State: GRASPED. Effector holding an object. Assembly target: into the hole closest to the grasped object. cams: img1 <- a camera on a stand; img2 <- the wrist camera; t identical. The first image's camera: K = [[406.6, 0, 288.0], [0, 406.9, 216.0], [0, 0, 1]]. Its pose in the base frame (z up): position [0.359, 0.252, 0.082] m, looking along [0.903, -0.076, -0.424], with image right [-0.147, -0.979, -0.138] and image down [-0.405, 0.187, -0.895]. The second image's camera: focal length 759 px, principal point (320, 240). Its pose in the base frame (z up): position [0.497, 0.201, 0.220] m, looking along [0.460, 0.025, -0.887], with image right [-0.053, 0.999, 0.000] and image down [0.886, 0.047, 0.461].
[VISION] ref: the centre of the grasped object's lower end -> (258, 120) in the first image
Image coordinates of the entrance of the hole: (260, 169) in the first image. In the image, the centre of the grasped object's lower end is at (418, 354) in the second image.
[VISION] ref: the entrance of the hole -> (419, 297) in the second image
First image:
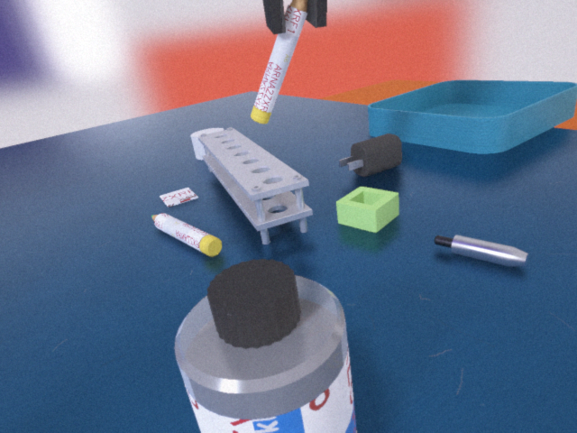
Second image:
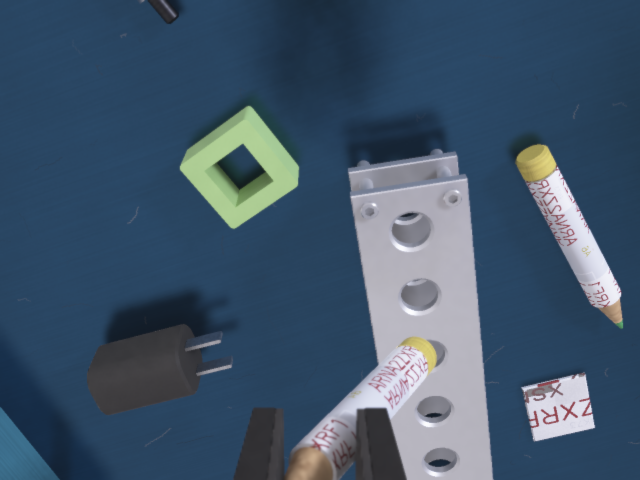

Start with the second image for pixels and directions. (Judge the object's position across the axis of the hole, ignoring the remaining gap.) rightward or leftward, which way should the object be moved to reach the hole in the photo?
rightward

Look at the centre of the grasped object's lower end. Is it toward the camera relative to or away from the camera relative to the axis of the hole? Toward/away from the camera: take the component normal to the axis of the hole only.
toward

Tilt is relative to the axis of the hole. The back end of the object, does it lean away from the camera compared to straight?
No

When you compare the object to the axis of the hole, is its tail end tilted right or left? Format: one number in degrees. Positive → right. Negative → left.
-23

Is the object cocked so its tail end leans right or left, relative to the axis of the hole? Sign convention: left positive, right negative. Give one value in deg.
23

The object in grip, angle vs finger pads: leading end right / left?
right

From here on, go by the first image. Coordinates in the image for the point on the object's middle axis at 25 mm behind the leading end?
(271, 84)

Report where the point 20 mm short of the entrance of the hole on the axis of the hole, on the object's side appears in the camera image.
(256, 141)

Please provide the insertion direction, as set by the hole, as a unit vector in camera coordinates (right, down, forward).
[0.14, 0.90, 0.42]

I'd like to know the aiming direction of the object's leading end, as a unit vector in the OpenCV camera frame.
[-0.36, 0.80, 0.48]

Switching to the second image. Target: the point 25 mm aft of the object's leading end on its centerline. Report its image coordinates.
(388, 386)

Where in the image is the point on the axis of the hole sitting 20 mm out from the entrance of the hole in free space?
(426, 329)

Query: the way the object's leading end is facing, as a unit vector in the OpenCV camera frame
[0.45, -0.24, 0.86]

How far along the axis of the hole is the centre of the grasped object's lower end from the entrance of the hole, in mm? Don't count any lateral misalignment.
34.1 mm

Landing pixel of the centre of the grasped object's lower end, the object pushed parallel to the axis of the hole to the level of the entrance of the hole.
(407, 296)

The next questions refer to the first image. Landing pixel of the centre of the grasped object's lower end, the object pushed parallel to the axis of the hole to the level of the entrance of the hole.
(267, 168)

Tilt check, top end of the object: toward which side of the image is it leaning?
Right
